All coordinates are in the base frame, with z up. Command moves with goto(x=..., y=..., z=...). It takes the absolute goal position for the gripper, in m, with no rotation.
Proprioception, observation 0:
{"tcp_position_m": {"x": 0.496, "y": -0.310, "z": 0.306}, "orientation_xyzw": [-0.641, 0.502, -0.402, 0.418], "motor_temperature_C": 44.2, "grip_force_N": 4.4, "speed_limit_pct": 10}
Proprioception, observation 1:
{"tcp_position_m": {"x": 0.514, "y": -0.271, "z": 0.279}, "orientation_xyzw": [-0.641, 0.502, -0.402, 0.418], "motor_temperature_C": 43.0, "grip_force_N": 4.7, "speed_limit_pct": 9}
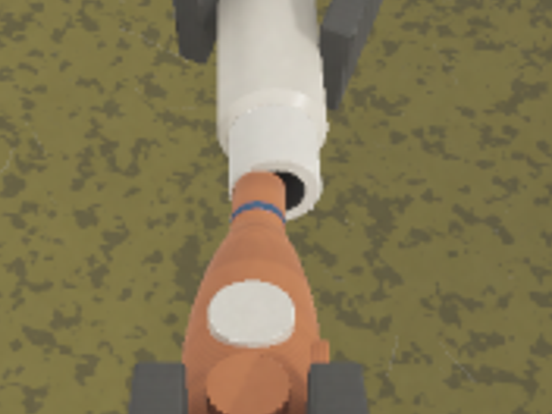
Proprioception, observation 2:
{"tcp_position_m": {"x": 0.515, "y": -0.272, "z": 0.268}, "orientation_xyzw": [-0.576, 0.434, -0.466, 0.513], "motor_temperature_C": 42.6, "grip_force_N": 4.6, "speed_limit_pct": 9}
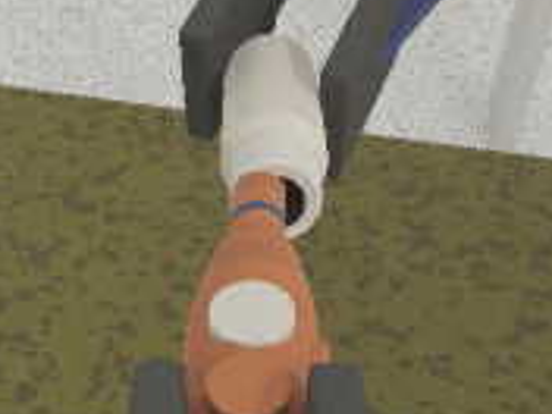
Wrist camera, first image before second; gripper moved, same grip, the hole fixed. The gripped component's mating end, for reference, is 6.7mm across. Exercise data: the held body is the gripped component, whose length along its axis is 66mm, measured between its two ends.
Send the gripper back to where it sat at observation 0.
goto(x=0.496, y=-0.310, z=0.306)
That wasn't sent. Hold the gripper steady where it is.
goto(x=0.515, y=-0.272, z=0.268)
